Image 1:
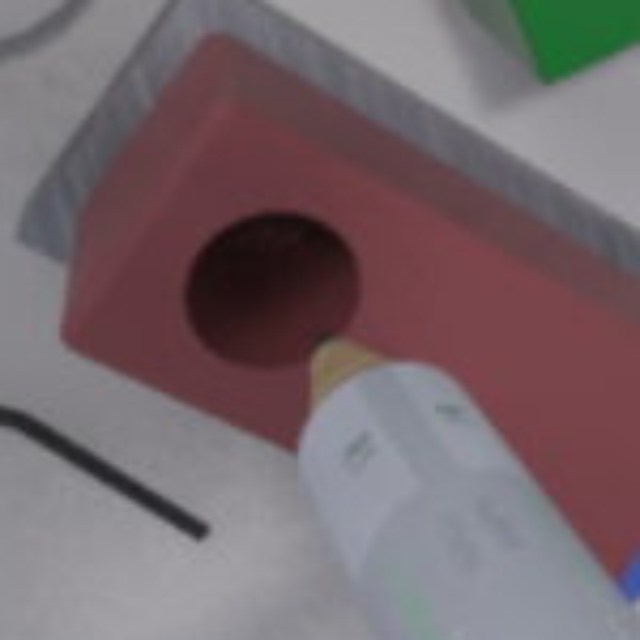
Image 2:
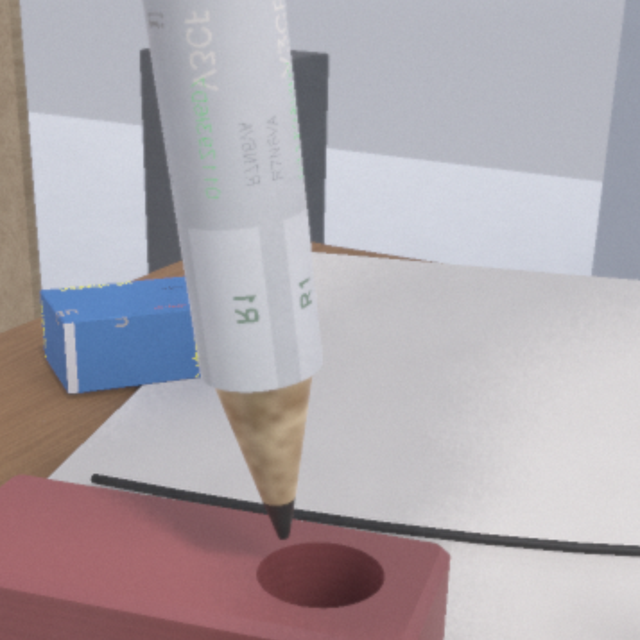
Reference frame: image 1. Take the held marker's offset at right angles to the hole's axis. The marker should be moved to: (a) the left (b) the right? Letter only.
a

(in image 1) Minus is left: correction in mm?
-4 mm

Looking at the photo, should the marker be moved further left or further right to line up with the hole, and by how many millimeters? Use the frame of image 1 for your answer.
Further left, 4 mm

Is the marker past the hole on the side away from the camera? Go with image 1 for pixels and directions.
Yes

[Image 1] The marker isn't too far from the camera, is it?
Yes, it is.

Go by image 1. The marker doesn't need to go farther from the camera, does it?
No, it doesn't.

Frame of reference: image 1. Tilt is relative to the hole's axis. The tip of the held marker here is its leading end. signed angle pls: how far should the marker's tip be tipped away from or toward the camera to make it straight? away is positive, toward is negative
+2°

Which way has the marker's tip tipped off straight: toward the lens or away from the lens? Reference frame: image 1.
Toward the lens, by 2°.

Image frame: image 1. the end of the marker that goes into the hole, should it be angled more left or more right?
right

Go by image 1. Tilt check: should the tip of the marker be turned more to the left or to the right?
right
